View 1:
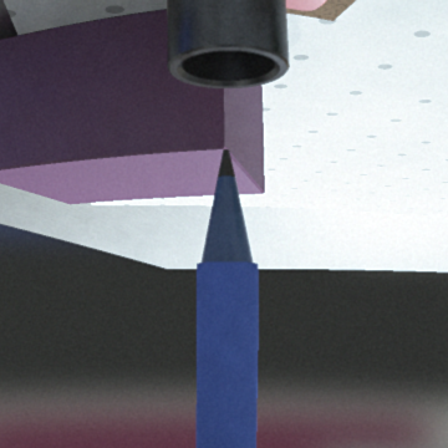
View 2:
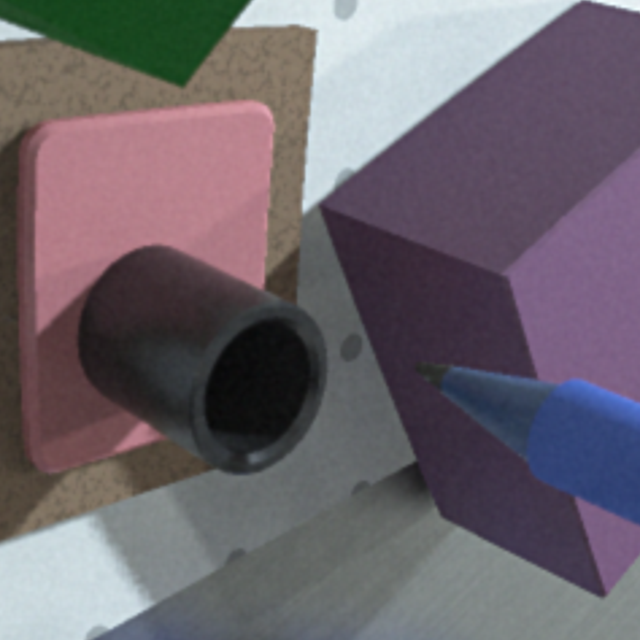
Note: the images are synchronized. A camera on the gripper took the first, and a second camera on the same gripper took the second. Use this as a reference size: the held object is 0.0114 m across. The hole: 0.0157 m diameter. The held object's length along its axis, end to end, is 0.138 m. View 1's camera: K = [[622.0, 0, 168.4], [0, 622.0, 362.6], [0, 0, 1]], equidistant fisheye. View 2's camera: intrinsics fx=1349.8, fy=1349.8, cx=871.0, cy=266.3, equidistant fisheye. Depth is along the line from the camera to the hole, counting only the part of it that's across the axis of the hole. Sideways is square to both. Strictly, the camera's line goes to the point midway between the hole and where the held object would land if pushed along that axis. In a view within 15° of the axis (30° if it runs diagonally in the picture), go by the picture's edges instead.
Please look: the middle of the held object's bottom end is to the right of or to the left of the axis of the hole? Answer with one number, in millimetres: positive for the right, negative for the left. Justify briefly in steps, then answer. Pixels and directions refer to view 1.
Leading end at [226, 150], hole at [228, 69]
Gap along the axis ≈ 10.7 mm
Pushed straight in, it lands at [225, 96]
Its miss has a component of 4.0 px to the left
Scale that way ≈ 5.63 px/mm
Offset = 4.0 / 5.63 = 0.7 mm
=> -0.7
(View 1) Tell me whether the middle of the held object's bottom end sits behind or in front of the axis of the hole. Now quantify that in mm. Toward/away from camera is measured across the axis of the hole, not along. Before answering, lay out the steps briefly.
View 1: leading end at [226, 150], hole at [228, 69]
View 2: leading end at [418, 366], hole at [262, 390]
Let g be the gap along the axis, d the offset away from view 1's camera, and s the offset to the right in view 1
s ≈ -0.7 mm
In view 1 it looks 15.2 mm out along the axis: 0.93 g + 0.36 d = 15.2
In view 2 it looks -10.7 mm across the axis (down is positive): -0.77 d - 0.63 s = -10.7
Solving: g = 10.7 mm, d = 14.5 mm
=> behind, 14.5 mm
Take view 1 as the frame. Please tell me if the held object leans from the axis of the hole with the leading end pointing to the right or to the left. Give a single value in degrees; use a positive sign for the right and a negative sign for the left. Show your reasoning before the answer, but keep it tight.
Leading end at [226, 150]
50 mm back along its center line: [226, 417]
If it were straight, that would be at [226, 417]
The difference has a component of 0.0 px to the right
At about 5.34 px/mm, that's 0.0 / 5.34 = 0.0 mm
Its rear end leans asin(0.0 / 50) = 0° that way
=> 0
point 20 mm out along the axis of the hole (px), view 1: [230, 184]
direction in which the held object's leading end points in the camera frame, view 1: [0.00, -0.99, -0.10]
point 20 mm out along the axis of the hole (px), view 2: [383, 455]
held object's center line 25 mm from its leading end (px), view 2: [589, 442]
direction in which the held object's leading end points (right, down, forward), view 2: [-0.88, -0.27, 0.39]
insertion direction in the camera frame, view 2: [-0.88, -0.27, 0.39]
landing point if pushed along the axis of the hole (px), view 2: [355, 337]
